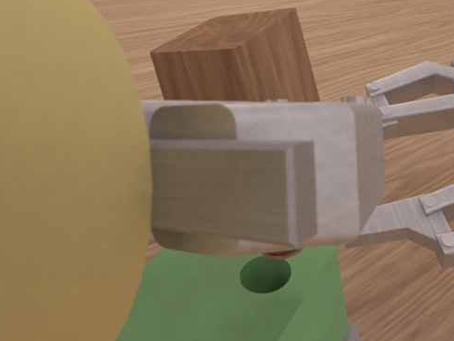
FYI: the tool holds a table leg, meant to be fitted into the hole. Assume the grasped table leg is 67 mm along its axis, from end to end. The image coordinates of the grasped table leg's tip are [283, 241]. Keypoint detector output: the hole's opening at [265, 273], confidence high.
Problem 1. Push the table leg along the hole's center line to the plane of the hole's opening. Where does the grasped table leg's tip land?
[290, 280]
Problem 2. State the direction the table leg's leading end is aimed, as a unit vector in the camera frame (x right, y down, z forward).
[0.26, 0.91, 0.33]
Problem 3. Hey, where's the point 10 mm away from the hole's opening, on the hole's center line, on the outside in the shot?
[259, 247]
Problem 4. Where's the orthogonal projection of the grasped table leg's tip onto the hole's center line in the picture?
[257, 235]
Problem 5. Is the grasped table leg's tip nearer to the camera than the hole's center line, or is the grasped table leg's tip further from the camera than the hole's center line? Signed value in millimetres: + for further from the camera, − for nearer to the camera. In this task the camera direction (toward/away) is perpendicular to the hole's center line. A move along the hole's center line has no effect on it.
-5
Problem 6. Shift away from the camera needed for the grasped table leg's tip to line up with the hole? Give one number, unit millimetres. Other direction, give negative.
5
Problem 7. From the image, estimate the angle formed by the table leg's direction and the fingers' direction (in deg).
62.3
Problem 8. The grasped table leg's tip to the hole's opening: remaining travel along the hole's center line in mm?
14 mm
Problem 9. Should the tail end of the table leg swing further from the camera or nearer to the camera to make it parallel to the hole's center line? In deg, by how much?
2.1° further
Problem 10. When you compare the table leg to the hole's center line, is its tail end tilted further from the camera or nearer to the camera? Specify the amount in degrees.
2.1° nearer
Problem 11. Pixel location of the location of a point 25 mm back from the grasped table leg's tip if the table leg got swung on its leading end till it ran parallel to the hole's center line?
[269, 167]
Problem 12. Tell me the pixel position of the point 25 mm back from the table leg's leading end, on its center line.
[263, 171]
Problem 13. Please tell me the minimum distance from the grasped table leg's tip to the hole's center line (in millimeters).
9
